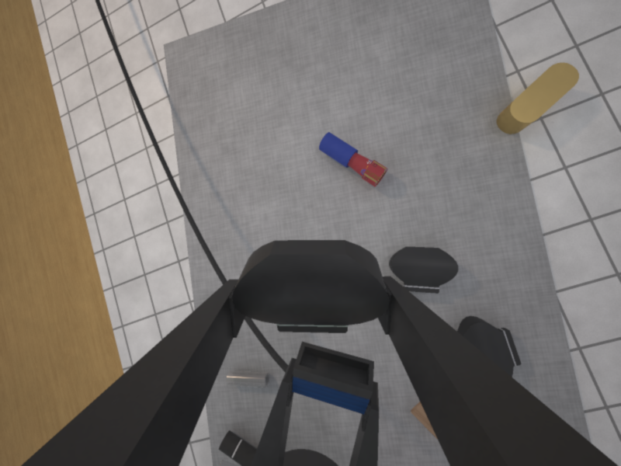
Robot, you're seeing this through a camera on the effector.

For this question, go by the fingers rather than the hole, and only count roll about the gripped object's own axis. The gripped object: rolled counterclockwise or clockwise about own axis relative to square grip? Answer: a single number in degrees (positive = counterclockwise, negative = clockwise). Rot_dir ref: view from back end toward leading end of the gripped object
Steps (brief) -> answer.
Across its leading end, its midline runs from (280, 325) to (345, 327)
Square in the fingers, that would run from (280, 327) to (344, 325)
So it's rolled about 4° clockwise
So: -4
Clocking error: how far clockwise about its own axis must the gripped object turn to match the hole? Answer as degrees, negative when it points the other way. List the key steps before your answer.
Across its leading end, its midline runs from (280, 325) to (345, 327)
Matched to the hole, that would run from (282, 320) to (344, 332)
So it's rolled about 11° counterclockwise
So: 11
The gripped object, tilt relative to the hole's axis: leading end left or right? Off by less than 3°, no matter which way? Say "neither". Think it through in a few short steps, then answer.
Leading end at (312, 326)
30 mm back along its center line: (310, 273)
If it were straight, that would be at (317, 276)
The difference has a component of 8.2 px left
At about 2.56 px/mm, that's 8.2 / 2.56 = 3.2 mm
Its back end leans asin(3.2 / 30) = 6° that way, so its leading end points right
So: right
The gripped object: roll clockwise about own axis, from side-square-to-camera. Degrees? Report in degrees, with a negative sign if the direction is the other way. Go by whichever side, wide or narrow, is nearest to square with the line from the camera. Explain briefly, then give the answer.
Across its leading end, its midline runs from (280, 325) to (345, 327)
Square to the camera, that would run from (280, 328) to (344, 324)
So it's rolled about 5° clockwise
So: 5
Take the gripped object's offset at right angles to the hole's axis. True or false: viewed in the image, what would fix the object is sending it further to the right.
True
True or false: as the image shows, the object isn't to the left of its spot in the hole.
False
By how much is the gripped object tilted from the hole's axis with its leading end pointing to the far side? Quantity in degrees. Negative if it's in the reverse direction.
-2
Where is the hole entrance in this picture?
(334, 364)
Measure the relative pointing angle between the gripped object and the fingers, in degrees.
76°
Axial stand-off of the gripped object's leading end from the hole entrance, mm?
26.2 mm
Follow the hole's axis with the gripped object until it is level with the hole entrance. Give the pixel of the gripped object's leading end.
(309, 359)
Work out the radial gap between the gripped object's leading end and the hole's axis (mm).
12.9 mm
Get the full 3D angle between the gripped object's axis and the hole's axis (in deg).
6°
